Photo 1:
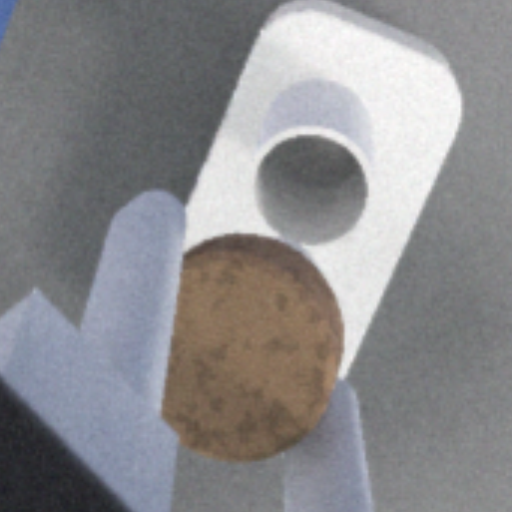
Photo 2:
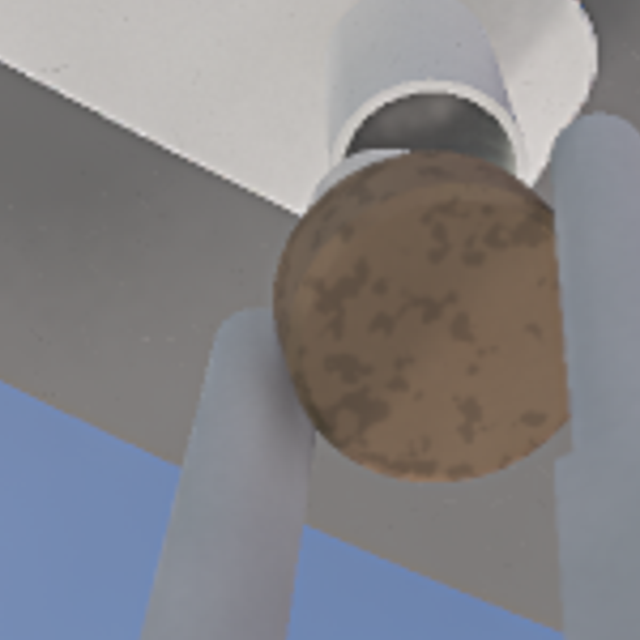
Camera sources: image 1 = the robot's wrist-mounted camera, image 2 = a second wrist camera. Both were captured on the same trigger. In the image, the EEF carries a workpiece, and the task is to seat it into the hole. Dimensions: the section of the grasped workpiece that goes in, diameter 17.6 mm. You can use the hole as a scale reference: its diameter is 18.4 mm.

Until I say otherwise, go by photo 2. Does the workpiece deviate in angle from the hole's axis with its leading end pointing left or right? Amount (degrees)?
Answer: left, 8 degrees

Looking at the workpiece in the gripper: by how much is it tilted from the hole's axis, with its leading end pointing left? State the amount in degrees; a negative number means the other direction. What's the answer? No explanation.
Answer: 8

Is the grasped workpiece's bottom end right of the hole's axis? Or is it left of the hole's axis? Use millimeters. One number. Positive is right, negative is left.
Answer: -5.3

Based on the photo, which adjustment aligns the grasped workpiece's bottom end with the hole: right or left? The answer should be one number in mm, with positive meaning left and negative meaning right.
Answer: -5.3

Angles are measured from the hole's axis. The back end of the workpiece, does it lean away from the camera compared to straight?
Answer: No

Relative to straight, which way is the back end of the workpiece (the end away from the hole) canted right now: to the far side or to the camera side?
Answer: Camera side

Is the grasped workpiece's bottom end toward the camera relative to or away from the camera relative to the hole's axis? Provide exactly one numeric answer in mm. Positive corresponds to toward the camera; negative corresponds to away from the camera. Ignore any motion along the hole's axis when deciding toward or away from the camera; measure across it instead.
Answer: 5.6

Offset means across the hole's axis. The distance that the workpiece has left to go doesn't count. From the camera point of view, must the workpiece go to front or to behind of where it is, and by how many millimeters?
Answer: To behind, 5.6 mm
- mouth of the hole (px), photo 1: (310, 189)
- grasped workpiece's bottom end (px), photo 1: (275, 286)
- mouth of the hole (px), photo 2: (429, 174)
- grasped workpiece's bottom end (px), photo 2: (381, 222)
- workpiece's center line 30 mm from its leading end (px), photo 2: (447, 335)
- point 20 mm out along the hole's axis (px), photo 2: (444, 250)
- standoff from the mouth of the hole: 24.2 mm
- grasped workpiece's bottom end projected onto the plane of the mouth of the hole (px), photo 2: (371, 133)
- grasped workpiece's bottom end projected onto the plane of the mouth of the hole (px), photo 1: (285, 228)

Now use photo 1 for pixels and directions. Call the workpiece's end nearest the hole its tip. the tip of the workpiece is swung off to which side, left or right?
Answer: right

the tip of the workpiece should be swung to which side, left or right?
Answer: left
